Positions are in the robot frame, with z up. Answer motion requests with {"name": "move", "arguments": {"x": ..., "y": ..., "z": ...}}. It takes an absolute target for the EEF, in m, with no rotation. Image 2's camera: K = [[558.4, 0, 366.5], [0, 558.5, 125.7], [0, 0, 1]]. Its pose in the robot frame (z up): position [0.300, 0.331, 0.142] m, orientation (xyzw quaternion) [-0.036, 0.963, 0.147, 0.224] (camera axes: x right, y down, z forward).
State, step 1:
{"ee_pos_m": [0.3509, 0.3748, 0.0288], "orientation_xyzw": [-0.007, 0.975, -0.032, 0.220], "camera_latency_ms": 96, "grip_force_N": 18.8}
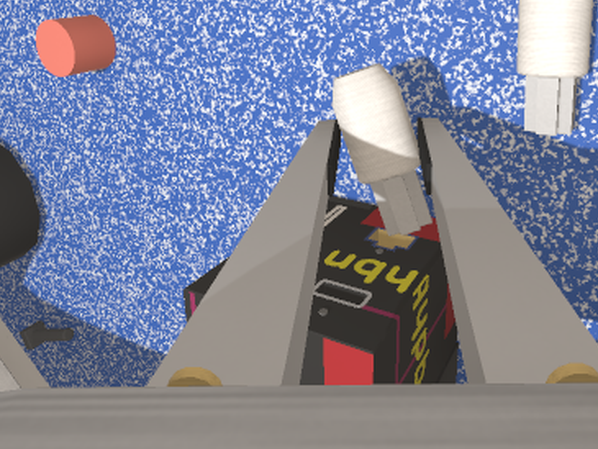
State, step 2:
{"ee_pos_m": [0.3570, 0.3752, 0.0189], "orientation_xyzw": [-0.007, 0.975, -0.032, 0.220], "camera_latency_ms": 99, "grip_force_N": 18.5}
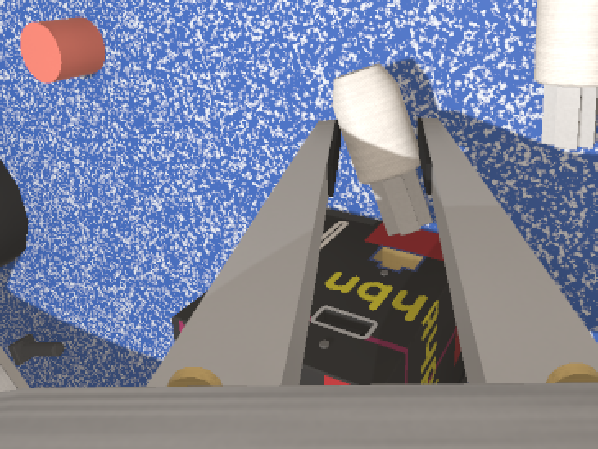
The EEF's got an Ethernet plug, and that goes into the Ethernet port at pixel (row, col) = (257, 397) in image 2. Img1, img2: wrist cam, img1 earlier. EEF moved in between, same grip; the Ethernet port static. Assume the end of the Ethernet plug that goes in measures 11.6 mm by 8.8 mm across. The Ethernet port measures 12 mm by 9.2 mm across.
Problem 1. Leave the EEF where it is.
{"name": "move", "arguments": {"x": 0.3570, "y": 0.3752, "z": 0.0189}}
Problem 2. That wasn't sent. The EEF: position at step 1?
[0.3509, 0.3748, 0.0288]
